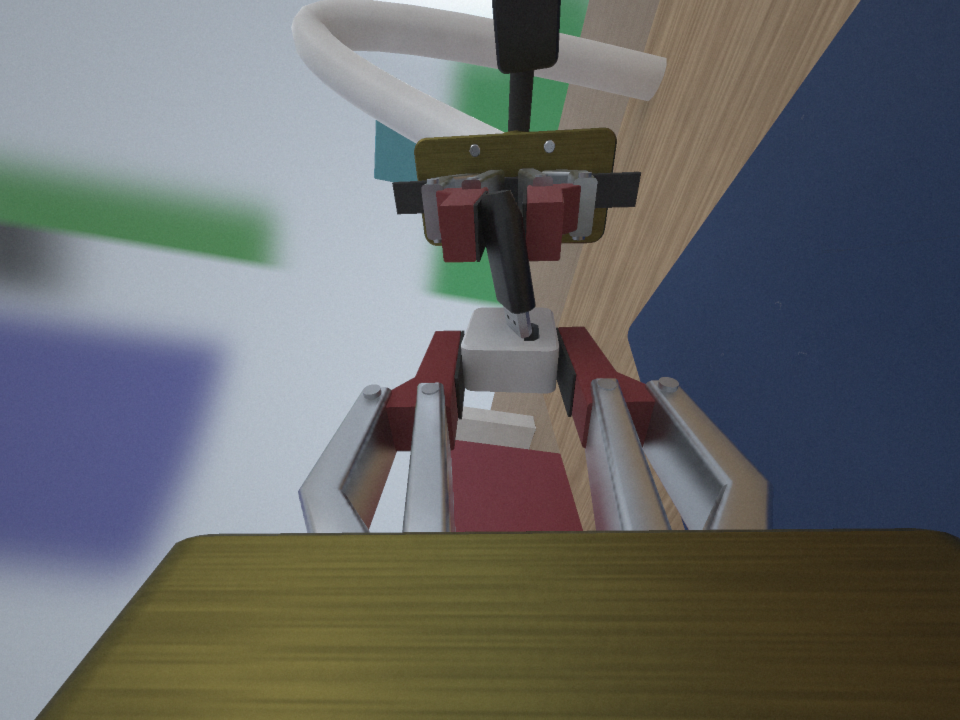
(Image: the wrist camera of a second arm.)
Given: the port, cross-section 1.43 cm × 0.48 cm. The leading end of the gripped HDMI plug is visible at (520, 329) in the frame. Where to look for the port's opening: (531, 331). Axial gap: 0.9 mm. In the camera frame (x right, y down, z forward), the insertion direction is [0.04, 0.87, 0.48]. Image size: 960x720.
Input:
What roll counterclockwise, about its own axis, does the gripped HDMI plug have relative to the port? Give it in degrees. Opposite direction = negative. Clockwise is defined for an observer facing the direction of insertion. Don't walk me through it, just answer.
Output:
21.3
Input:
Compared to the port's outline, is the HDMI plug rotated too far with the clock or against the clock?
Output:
against
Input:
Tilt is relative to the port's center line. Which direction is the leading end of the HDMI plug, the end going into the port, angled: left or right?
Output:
right
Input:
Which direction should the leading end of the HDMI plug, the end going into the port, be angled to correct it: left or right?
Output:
left
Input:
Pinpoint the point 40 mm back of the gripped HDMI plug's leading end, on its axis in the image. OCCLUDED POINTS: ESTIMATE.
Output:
(495, 196)
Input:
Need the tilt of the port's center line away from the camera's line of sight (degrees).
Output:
65.7 degrees
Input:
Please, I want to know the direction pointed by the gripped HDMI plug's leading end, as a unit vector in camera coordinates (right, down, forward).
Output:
[0.22, 0.87, 0.45]
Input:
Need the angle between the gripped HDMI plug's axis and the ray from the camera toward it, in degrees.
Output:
66.6 degrees
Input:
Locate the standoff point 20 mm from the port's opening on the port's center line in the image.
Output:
(533, 270)
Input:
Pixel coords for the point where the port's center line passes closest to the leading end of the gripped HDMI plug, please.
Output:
(531, 328)
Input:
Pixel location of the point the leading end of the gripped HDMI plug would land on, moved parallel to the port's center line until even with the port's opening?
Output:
(520, 332)
